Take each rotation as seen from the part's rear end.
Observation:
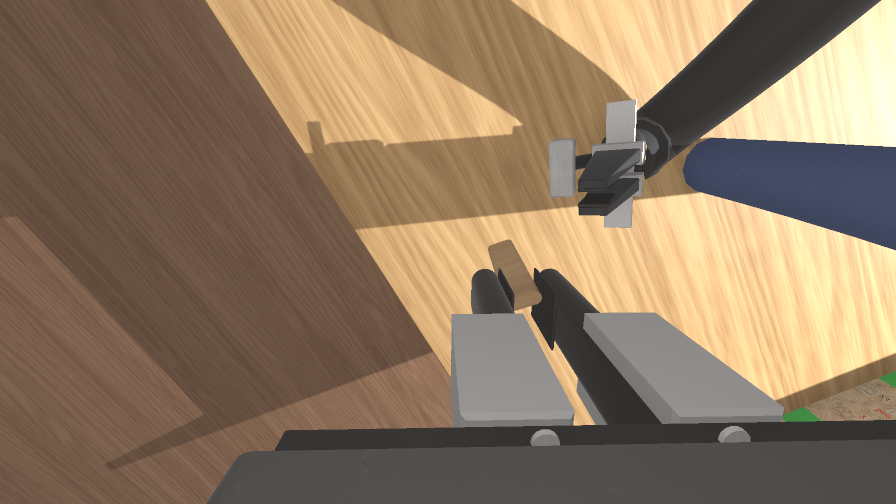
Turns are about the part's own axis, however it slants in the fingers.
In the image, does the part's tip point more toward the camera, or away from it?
away
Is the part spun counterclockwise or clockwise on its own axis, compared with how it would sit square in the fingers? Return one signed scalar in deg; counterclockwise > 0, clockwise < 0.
19.7
